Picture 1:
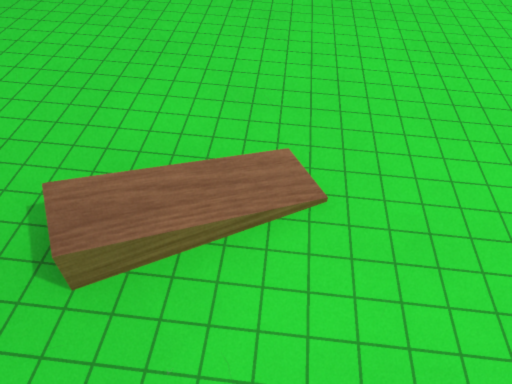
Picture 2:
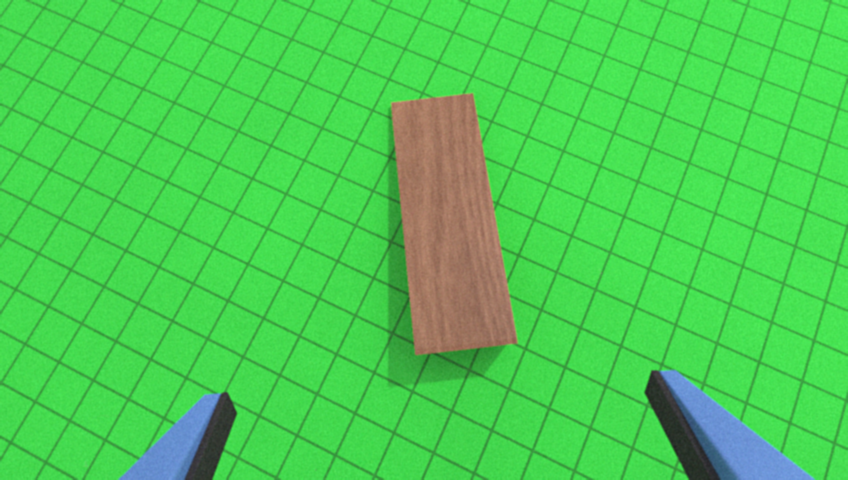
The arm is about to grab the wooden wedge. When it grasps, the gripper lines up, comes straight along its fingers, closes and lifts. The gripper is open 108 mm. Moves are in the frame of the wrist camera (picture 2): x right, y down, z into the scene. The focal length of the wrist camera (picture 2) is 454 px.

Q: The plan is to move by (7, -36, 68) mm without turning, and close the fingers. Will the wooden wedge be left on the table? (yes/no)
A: no

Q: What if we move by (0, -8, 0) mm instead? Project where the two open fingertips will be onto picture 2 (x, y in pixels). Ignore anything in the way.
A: (233, 371) and (646, 350)

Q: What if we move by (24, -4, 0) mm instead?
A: (325, 388) and (740, 367)
